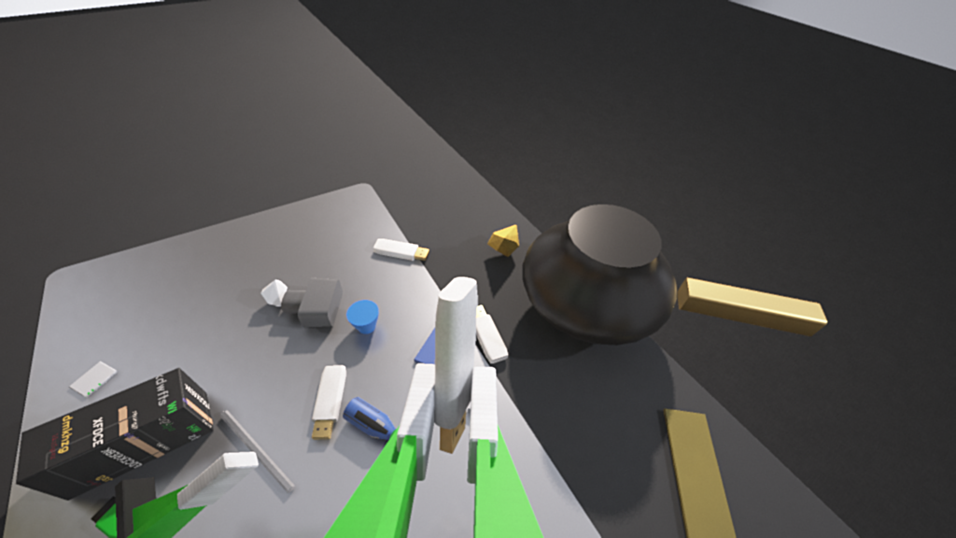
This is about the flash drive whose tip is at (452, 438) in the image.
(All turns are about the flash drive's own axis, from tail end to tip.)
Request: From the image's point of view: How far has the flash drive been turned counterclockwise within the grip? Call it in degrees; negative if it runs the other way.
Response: -17
